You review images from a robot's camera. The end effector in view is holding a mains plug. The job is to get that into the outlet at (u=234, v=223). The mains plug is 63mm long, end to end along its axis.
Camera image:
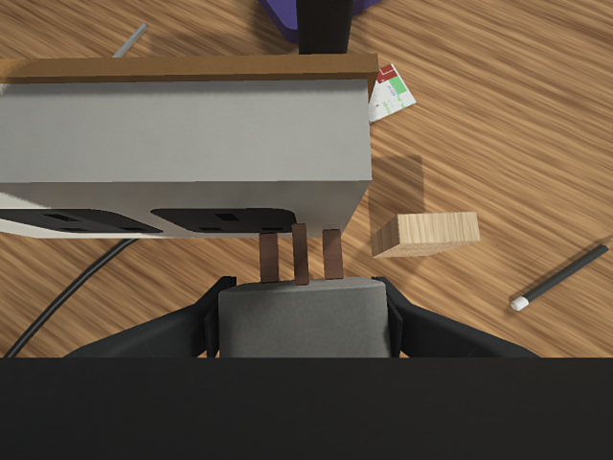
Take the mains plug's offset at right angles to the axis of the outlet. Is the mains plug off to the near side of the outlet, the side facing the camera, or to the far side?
near
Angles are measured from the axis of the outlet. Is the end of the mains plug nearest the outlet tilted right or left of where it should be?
left
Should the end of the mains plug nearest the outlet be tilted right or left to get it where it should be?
right
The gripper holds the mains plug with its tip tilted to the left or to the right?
The tip is tilted to the left.
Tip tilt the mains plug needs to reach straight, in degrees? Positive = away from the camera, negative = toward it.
+4°
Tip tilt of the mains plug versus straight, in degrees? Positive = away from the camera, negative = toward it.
-4°
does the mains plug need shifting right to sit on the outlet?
no
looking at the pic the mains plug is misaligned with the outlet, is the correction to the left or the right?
to the left
